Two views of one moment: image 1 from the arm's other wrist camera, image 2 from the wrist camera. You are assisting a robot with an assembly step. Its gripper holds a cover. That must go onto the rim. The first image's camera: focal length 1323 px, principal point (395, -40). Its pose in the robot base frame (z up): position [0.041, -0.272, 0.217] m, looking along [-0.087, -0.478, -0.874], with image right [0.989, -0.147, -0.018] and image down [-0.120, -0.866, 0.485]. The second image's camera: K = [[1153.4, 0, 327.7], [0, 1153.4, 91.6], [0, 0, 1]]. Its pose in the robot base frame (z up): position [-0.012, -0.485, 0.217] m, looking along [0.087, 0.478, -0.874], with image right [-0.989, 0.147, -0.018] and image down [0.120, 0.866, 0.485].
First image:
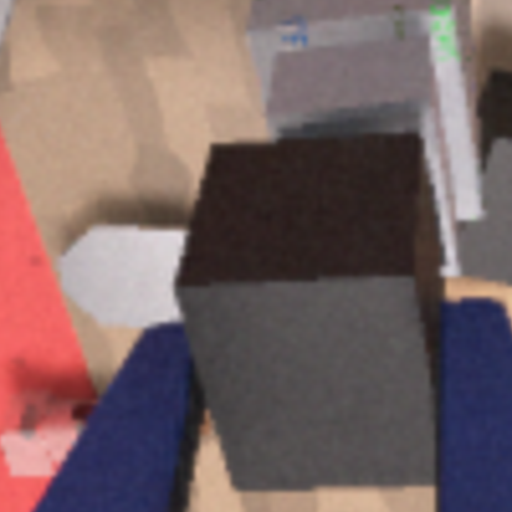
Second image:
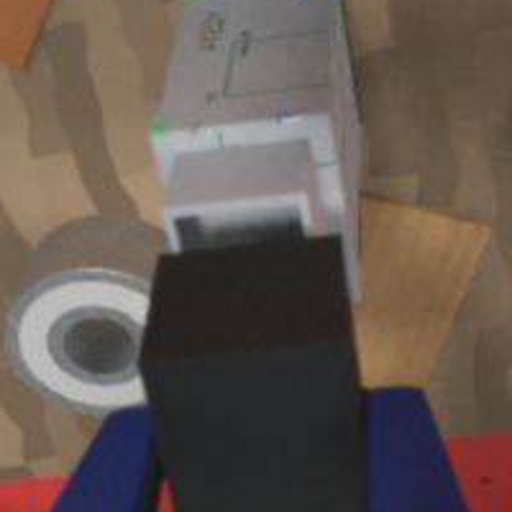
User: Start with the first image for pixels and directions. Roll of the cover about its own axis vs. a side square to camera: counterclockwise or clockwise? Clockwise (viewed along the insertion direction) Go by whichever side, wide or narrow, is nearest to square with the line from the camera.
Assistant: Counterclockwise
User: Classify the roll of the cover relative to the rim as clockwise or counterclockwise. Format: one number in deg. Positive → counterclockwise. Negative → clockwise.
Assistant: -1
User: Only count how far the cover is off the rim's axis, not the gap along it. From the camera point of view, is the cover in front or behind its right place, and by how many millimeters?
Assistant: In front, 1.9 mm
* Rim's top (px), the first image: (365, 199)
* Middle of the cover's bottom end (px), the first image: (337, 240)
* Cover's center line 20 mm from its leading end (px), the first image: (319, 369)
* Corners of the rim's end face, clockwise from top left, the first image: (264, 116), (429, 98), (458, 275), (306, 291)
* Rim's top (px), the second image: (251, 281)
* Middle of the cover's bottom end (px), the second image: (267, 341)
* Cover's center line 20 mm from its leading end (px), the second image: (263, 441)
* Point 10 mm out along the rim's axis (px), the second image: (246, 326)
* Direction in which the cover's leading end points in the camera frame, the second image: [-0.02, -0.43, 0.90]
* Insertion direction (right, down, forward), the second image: [0.02, -0.49, 0.87]
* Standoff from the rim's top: 10.6 mm
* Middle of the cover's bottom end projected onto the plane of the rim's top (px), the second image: (272, 293)
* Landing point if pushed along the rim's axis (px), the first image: (341, 185)
